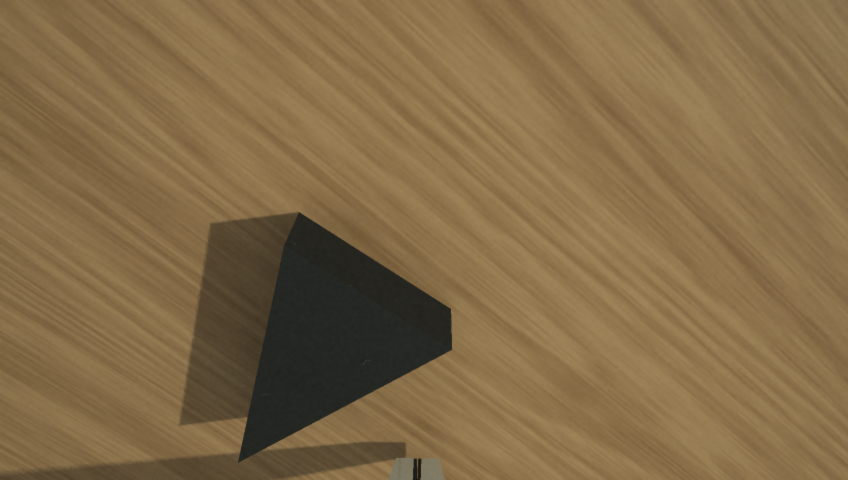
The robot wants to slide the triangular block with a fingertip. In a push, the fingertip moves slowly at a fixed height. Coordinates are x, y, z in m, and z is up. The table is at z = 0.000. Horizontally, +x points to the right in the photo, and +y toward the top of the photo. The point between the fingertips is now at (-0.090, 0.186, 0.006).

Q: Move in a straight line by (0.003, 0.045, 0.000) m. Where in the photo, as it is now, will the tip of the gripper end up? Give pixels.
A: (430, 284)

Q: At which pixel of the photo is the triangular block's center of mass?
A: (328, 337)

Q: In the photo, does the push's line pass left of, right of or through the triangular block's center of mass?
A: Right of it

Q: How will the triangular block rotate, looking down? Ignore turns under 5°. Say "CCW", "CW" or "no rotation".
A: CCW
